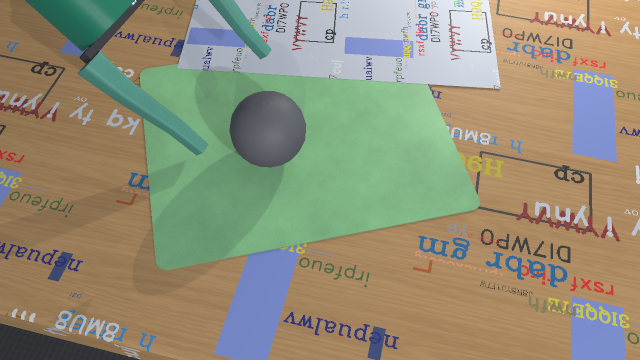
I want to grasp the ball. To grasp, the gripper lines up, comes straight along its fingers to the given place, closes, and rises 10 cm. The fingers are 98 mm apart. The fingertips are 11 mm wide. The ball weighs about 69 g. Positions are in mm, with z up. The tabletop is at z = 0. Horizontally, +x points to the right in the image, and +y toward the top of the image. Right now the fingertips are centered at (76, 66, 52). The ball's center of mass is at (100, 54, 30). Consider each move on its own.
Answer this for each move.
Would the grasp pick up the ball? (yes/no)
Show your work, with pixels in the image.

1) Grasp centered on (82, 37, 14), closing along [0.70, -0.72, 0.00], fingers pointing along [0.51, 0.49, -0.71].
Open fingertips: (207, 123) and (287, 194)
Their height above the table: 14 mm
Way in: clear.
The fingers overlap it by 13 mm from their tips.
They meet a corner or a slope.
That's too steep for friction to hold.
Answer: no

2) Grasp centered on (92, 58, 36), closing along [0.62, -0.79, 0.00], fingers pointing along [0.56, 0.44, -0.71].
Open fingertips: (224, 83) and (295, 160)
Their height above the table: 36 mm
Way in: clear.
The fingers overlap it by 23 mm from their tips.
Width at the pads: 57 mm
Once gripped, the pads press on it about 15° from head-on.
Weight: about 69 g
Center of mass: (268, 129)
The pads can hold that.
Answer: yes

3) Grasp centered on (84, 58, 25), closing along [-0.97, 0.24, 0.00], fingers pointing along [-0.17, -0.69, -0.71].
Open fingertips: (191, 116) and (307, 141)
Their height above the table: 25 mm
Way in: clear.
The fingers overlap it by 34 mm from their tips.
Width at the pads: 59 mm
Once gripped, the pads press on it head-on.
Weight: about 69 g
Center of mass: (268, 129)
The pads can hold that.
Answer: yes

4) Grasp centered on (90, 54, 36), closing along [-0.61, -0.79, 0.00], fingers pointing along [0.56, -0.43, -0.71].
Open fingertips: (212, 163) and (294, 88)
Their height above the table: 36 mm
Way in: clear.
The fingers overlap it by 20 mm from their tips.
Width at the pads: 56 mm
Once gripped, the pads press on it about 20° from head-on.
Weight: about 69 g
Center of mass: (268, 129)
The pads can hold that.
Answer: yes

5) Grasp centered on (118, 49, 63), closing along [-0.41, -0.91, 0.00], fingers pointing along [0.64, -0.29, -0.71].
Open fingertips: (259, 154) and (317, 64)
Their height above the table: 63 mm
Way in: clear.
Between the pads: nothing. They close 2 mm to the side of it.
Answer: no

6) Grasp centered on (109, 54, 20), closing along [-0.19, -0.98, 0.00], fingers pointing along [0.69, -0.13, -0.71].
Open fingertips: (265, 186) and (292, 93)
Their height above the table: 20 mm
Way in: clear.
The fingers overlap it by 44 mm from their tips.
Width at the pads: 60 mm
Once gripped, the pads press on it head-on.
Weight: about 69 g
Center of mass: (268, 129)
The pads can hold that.
Answer: yes
